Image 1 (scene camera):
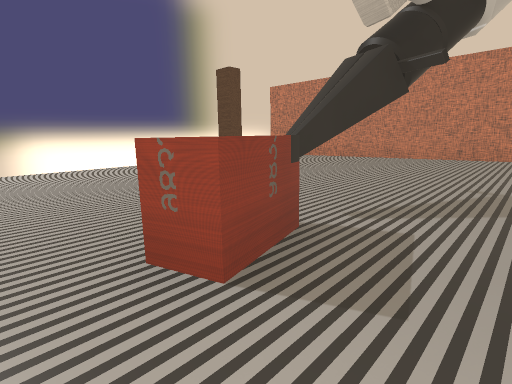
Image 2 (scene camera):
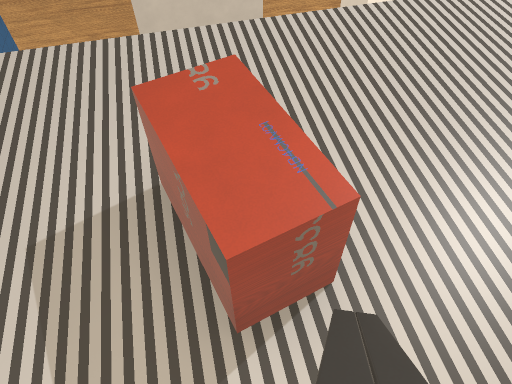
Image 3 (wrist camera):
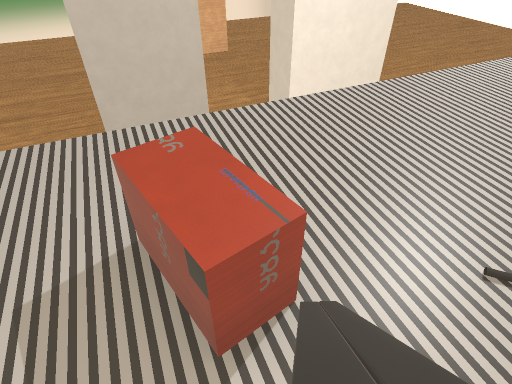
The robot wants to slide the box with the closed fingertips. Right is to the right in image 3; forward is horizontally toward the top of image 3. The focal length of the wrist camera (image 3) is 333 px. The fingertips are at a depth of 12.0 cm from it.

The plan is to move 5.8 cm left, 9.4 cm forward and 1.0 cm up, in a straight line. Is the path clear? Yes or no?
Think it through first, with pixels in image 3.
Path of the gripper's tip: [317, 320] to [191, 154]
Height above the table: 5.0 cm to 6.0 cm
After 2.7 cm, a finger hits the box at [260, 248].
Answer: No
